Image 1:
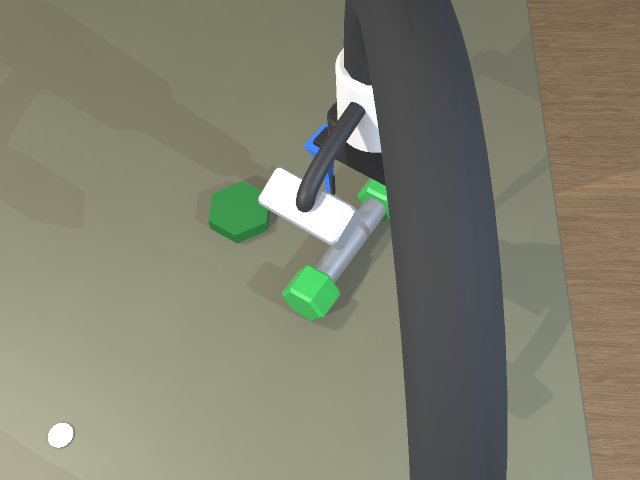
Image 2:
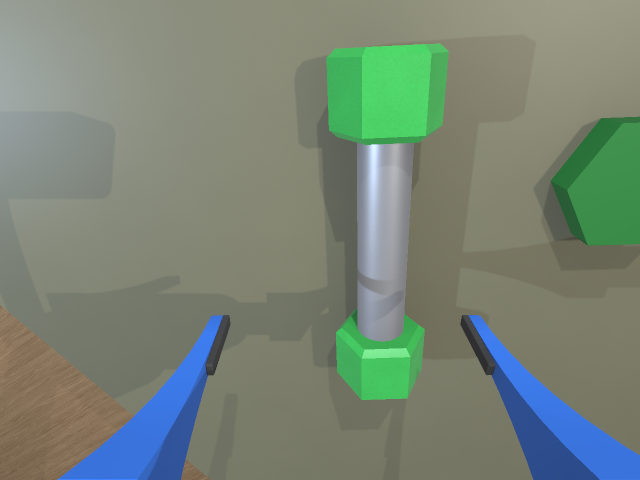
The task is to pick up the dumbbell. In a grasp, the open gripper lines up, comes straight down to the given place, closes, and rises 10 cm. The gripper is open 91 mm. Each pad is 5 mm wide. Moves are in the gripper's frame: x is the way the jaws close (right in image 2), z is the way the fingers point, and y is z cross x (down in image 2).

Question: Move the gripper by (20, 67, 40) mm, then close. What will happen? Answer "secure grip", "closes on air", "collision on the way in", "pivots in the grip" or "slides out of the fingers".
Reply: slides out of the fingers

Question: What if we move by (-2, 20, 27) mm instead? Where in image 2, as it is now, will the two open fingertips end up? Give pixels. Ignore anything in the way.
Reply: (241, 317) and (431, 317)

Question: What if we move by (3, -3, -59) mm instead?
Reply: (193, 448) and (546, 448)

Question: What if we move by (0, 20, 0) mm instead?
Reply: (235, 359) and (453, 359)
